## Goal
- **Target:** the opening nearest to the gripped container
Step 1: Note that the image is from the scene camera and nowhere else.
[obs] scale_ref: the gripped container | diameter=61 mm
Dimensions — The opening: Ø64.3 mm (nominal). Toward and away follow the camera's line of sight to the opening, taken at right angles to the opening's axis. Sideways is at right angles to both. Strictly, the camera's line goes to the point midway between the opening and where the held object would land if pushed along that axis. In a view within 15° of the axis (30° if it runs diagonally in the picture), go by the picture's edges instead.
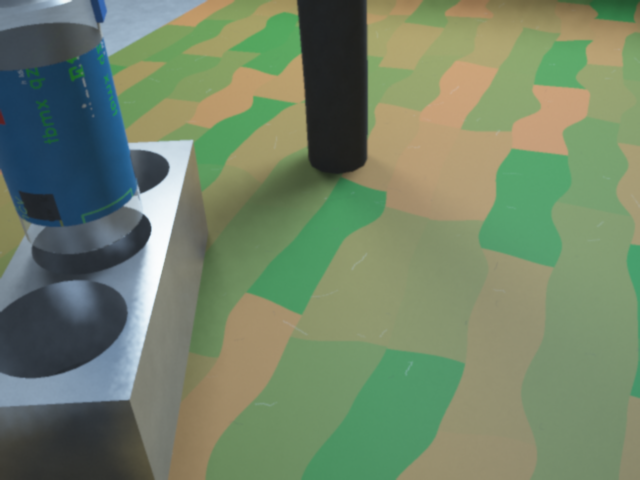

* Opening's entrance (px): x=92, y=237
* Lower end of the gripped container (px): x=86, y=221
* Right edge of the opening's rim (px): x=150, y=222
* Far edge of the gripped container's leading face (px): x=78, y=196
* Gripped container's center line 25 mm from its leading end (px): x=74, y=181
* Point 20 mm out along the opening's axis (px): x=83, y=207
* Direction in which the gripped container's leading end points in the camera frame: [0.03, 0.80, 0.60]
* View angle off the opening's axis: 57°
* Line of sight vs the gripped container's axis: 58°
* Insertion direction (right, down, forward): [0.03, 0.80, 0.60]
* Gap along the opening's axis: 12.3 mm
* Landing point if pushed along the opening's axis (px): x=91, y=239
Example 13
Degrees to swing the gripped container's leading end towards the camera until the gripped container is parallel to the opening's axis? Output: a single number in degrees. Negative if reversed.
0
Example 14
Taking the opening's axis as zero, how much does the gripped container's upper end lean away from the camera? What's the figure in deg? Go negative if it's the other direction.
0
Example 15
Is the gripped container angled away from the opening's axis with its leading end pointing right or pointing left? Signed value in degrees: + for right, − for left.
0
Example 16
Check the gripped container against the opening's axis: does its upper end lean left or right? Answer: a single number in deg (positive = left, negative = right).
0
